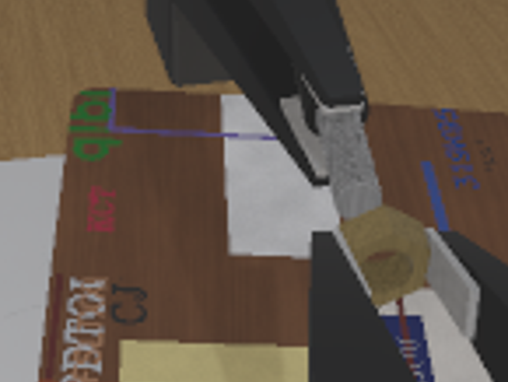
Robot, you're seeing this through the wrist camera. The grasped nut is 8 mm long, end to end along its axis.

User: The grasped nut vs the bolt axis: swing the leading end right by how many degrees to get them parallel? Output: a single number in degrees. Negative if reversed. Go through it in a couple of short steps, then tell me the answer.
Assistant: Leading end at x=377, y=241
10 mm back along its center line: x=387, y=277
If it were straight, that would be at x=386, y=277
The difference has a component of 1.1 px right
At about 5.46 px/mm, that's 1.1 / 5.46 = 0.2 mm
Its rear end leans asin(0.2 / 10) = 1° that way, so its leading end points left
Answer: 1
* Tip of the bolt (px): x=358, y=203
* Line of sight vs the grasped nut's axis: 43 degrees
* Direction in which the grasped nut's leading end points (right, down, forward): [0.00, -0.63, 0.78]
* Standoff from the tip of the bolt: 11.1 mm
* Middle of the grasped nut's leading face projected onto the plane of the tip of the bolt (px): x=368, y=203
